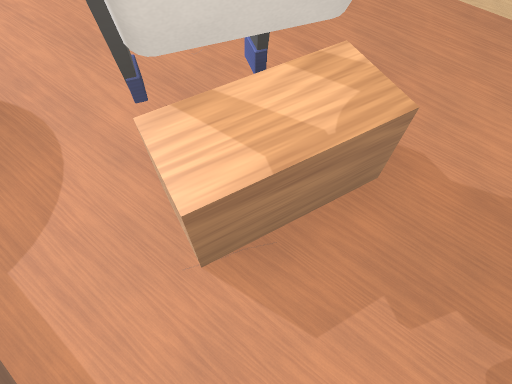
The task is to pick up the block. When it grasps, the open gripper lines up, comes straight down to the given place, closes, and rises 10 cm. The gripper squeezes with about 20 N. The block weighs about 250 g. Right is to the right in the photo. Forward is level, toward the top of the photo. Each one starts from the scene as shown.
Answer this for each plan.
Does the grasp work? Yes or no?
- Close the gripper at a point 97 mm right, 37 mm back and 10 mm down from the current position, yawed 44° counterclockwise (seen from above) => No
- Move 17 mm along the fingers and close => No
